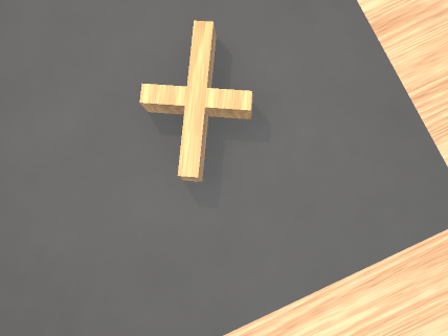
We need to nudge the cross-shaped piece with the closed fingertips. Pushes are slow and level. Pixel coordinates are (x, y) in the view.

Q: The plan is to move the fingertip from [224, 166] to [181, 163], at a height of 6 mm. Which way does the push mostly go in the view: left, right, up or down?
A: left

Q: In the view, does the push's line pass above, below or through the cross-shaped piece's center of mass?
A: Below it

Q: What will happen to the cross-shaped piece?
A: It slides, and turns clockwise by about 20° (seen from above).
